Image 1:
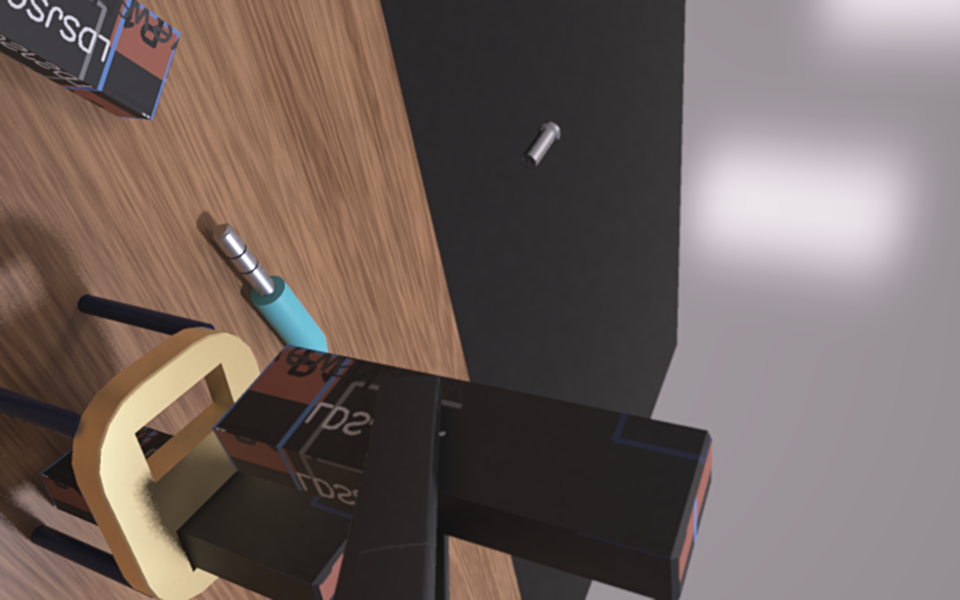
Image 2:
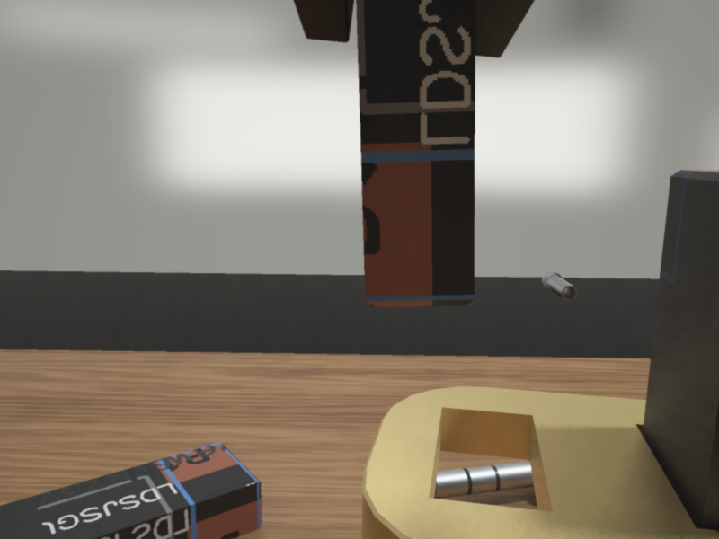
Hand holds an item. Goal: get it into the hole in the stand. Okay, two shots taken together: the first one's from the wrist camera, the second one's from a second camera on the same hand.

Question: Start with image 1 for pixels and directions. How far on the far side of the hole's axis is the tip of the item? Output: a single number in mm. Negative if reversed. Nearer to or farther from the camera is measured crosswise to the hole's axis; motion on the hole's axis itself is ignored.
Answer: -7.5

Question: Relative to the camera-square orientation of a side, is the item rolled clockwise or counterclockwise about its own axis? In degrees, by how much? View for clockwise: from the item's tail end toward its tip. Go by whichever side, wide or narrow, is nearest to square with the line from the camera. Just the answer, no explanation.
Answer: 35° clockwise

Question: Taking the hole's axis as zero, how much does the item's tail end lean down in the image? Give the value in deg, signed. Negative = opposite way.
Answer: -1

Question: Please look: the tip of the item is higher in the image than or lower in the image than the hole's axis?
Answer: higher

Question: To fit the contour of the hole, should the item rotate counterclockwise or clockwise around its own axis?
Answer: clockwise

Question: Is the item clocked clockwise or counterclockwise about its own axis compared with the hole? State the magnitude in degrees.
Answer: 8° counterclockwise
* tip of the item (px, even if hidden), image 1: (258, 404)
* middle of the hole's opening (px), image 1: (189, 420)
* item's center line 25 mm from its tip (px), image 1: (362, 431)
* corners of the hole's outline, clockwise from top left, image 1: (134, 433), (221, 362), (236, 409), (155, 483)
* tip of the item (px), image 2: (415, 285)
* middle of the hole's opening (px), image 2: (487, 450)
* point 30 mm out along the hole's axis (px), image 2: (500, 227)
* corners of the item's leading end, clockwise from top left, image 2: (378, 270), (447, 269), (465, 305), (373, 307)
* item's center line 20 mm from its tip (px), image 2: (413, 128)
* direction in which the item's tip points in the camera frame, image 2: [0.03, 0.98, 0.19]
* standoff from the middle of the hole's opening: 22.0 mm
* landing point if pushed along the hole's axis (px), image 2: (411, 441)
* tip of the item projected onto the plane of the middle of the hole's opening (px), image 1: (177, 381)
